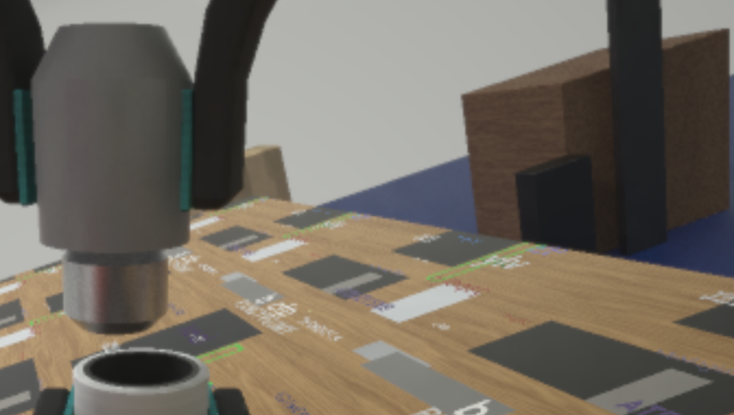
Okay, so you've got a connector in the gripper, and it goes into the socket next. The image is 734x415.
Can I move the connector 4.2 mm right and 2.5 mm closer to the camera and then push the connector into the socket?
Yes. It's already straight, so go ahead.
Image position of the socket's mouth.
[141, 367]
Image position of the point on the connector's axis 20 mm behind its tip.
[114, 200]
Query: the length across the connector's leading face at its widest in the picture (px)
72
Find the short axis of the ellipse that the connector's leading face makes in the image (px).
19
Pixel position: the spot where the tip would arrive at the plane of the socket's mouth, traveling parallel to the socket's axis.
[116, 363]
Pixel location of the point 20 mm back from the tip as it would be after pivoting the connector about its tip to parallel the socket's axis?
[114, 200]
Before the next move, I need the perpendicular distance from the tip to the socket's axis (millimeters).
4.9
